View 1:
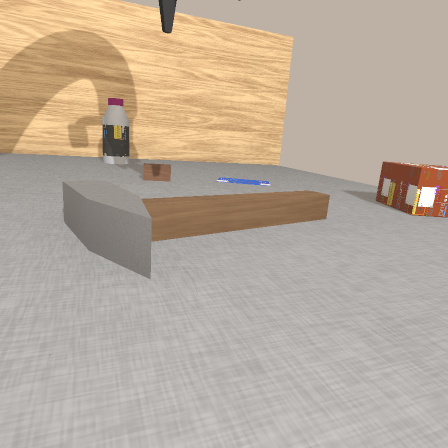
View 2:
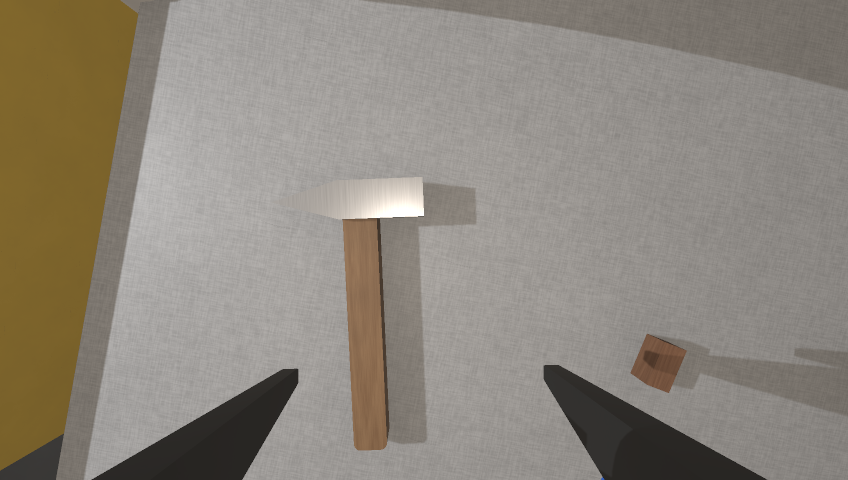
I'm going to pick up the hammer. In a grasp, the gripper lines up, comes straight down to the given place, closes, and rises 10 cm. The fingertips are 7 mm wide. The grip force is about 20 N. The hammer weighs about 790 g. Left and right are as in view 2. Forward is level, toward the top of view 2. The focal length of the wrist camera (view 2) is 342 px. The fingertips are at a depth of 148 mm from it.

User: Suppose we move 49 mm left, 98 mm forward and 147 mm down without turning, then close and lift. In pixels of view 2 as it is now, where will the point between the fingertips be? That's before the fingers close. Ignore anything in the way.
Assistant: [363, 185]

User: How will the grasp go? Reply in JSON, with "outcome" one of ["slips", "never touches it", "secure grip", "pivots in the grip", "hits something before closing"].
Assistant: {"outcome": "slips"}
